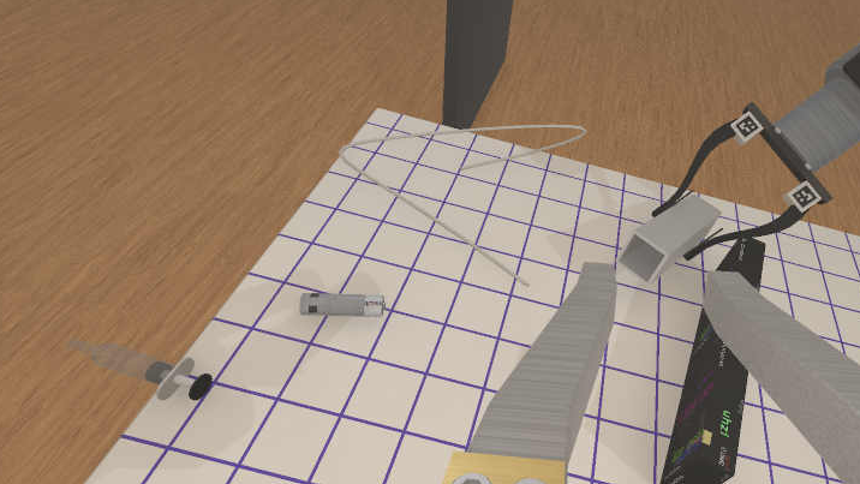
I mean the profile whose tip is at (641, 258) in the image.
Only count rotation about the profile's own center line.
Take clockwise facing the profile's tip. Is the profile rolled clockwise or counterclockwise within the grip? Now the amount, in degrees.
counterclockwise, 19 degrees
